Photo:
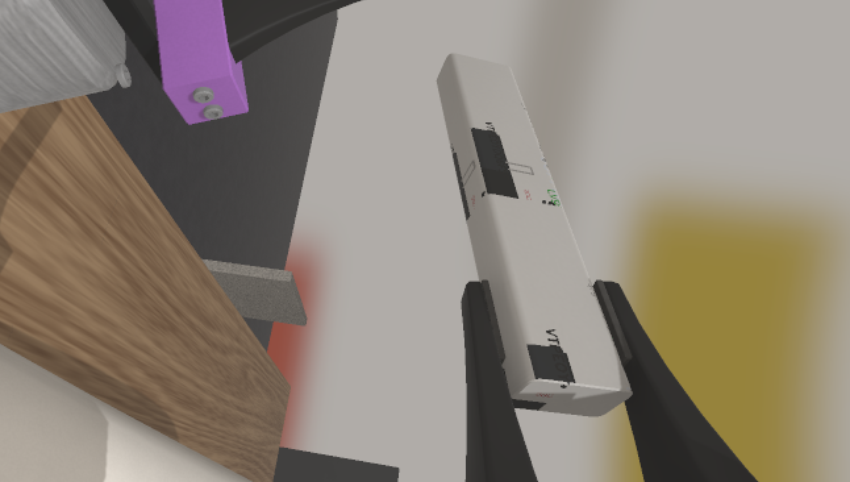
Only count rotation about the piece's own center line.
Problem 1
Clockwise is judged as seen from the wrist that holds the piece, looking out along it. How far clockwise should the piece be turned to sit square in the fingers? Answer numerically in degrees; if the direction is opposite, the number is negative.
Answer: -14.0
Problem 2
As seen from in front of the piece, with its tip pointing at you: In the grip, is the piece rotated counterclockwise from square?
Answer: yes
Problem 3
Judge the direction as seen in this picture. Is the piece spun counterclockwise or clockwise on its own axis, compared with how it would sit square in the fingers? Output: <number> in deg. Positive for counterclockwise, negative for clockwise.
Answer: -14.0
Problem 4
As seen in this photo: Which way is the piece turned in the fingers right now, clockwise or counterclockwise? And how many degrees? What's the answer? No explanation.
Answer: 14.0° clockwise
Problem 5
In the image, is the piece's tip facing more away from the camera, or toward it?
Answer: away
